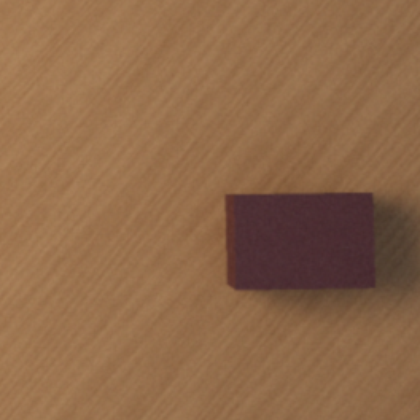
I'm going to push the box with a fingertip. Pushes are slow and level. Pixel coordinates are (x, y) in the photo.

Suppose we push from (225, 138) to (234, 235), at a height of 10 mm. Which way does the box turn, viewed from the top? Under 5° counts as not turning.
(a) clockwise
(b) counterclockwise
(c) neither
b
